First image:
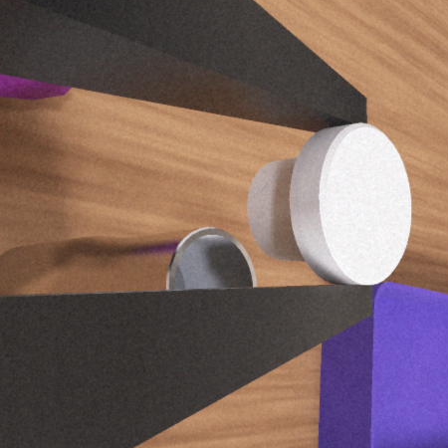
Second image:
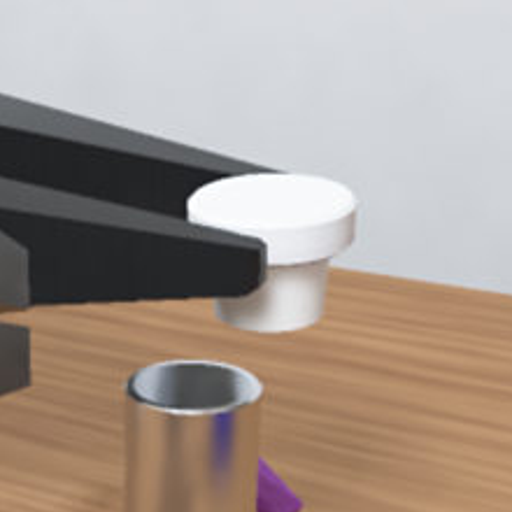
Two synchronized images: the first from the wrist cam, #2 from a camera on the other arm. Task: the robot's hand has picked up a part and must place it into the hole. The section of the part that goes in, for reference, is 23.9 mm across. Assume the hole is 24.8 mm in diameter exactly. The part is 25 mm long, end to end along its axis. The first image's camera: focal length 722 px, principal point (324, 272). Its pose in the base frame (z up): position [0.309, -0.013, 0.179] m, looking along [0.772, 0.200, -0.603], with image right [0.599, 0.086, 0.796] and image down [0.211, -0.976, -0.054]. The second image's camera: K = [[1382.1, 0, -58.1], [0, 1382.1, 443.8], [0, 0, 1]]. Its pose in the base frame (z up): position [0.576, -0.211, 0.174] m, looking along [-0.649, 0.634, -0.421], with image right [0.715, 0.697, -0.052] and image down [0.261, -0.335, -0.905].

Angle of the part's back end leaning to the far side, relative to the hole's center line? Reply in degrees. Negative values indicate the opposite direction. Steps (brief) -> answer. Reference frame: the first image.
If it were straight, the part would be seen about 50° from end-on
It's seen about 49° from end-on
Its back end leans 50 - 49 = 1° to the near side, so its leading end points to the far side
Answer: -1
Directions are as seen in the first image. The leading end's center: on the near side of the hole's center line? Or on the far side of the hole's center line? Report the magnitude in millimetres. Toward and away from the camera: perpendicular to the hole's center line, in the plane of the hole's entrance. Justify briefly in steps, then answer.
The first image: leading end at (281, 210), hole at (215, 289)
The second image: leading end at (268, 310), hole at (192, 384)
Let g be the gap along the axis, d the offset away from the first image's camera, and s the offset downward in the first image
s ≈ -16.2 mm
In the first image it looks 15.7 mm out along the axis: 0.7 g + 0.71 d + 0.05 s = 15.7
In the second image it looks 16.0 mm out along the axis: 0.92 g - 0.11 d - 0.37 s = 16.0
Solving: g = 12.2 mm, d = 11.2 mm
Answer: far side, 11.2 mm
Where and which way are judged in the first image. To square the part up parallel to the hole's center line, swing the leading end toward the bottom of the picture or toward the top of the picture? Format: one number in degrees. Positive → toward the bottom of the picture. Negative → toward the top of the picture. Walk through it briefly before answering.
Leading end at (281, 210)
20 mm back along its center line: (353, 205)
If it were straight, that would be at (353, 201)
The difference has a component of 4.5 px toward the bottom of the picture
At about 4.75 px/mm, that's 4.5 / 4.75 = 0.9 mm
Its back end leans asin(0.9 / 20) = 3° that way, so its leading end points toward the top of the picture
Answer: 3
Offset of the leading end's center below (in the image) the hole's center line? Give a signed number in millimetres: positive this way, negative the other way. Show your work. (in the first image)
Leading end at (281, 210), hole at (215, 289)
Gap along the axis ≈ 12.2 mm
Pushed straight in, it lands at (242, 216)
Its miss has a component of 69.9 px toward the top of the picture
Scale that way ≈ 4.31 px/mm
Offset = 69.9 / 4.31 = 16.2 mm
Answer: -16.2
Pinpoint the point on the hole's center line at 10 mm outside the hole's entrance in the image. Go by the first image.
(248, 287)
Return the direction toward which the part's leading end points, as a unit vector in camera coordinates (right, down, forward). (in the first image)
[-0.79, 0.01, 0.61]
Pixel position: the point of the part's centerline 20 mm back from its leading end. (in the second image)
(271, 220)
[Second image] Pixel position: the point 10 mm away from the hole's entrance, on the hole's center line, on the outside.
(193, 340)
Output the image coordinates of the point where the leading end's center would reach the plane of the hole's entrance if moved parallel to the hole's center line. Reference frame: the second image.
(265, 364)
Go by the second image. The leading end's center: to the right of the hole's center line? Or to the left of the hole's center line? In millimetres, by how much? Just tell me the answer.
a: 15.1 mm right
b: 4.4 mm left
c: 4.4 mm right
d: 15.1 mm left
a
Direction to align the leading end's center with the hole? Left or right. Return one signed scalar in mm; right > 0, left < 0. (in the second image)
-15.1
